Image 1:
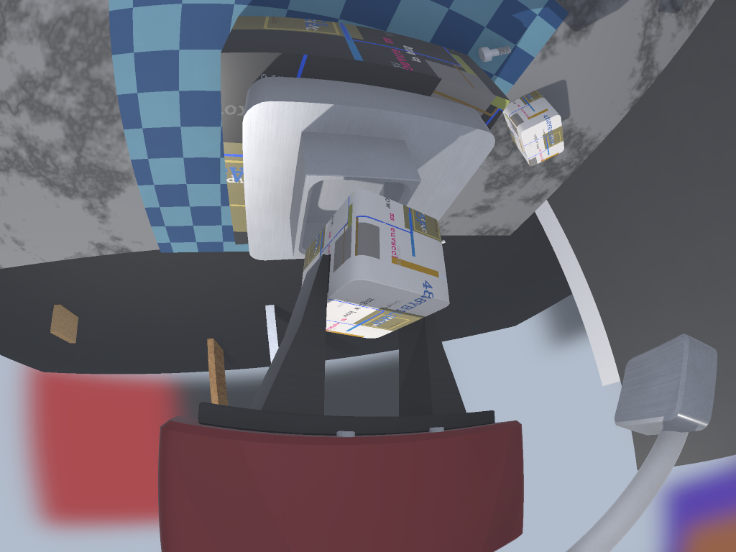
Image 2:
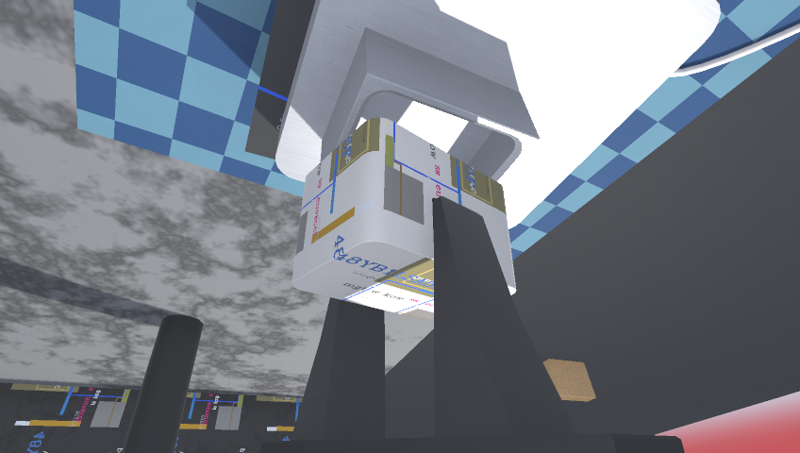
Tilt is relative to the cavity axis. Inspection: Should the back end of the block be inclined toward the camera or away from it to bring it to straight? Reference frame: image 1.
The back end should be inclined 3.6° away from the camera.
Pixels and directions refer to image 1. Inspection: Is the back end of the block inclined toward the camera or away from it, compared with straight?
The back end is inclined 3.6° toward the camera.
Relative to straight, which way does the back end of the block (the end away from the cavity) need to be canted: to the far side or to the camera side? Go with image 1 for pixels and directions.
Far side
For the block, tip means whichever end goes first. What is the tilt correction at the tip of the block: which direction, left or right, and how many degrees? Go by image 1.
Left, 11.1°
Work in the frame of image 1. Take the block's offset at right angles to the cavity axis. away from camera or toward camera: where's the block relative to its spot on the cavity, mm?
toward camera, 8.8 mm
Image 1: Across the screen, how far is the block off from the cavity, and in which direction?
6.4 mm to the right
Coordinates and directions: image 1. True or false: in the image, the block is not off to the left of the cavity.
True
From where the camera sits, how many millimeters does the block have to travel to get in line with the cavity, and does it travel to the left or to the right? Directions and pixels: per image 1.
6.4 mm, to the left
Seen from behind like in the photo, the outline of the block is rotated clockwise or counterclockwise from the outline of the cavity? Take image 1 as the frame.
clockwise
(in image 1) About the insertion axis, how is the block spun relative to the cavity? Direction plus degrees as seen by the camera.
CW 14.7°
